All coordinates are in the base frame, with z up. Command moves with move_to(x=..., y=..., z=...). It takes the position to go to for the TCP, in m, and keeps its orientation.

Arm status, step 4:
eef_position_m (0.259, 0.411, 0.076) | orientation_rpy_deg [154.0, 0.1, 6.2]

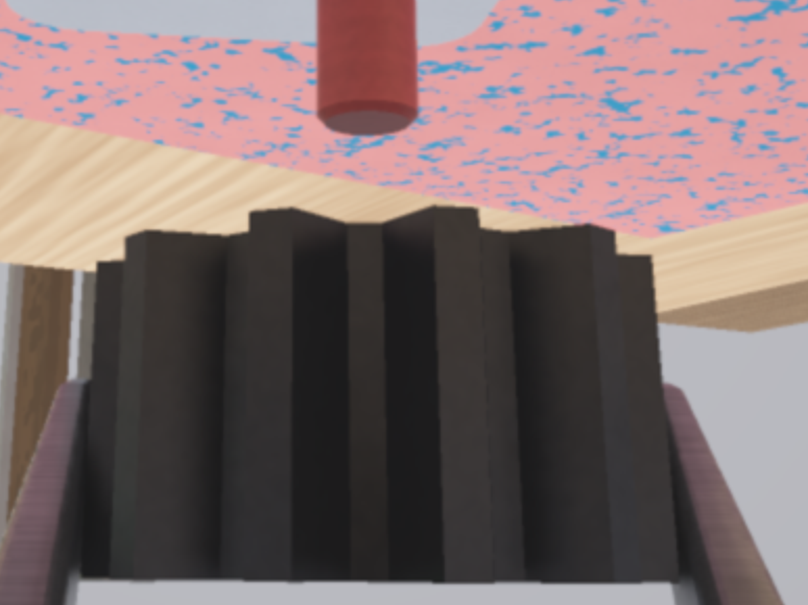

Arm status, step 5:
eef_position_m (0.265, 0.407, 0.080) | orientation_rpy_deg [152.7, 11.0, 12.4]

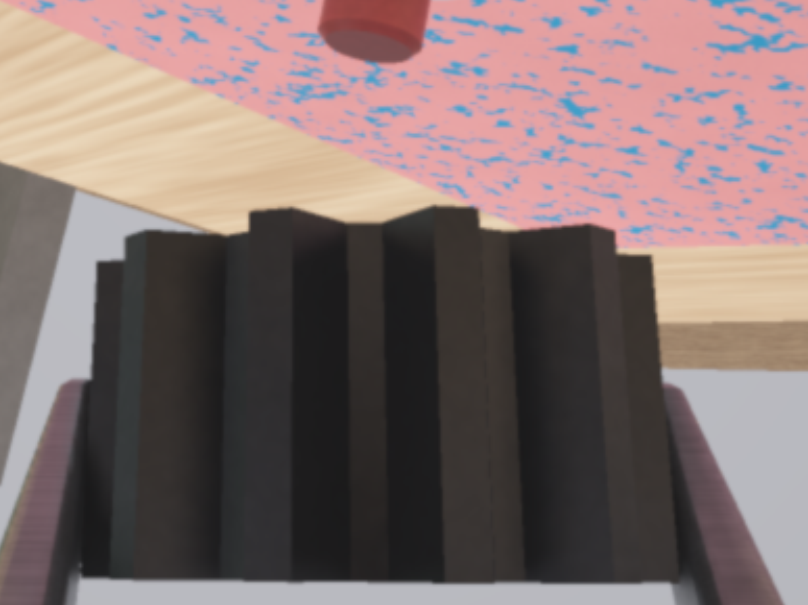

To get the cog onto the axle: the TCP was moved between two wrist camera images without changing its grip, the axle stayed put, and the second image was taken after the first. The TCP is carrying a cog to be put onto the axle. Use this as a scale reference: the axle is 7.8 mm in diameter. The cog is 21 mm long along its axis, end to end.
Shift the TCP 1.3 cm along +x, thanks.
move_to(x=0.278, y=0.407, z=0.080)
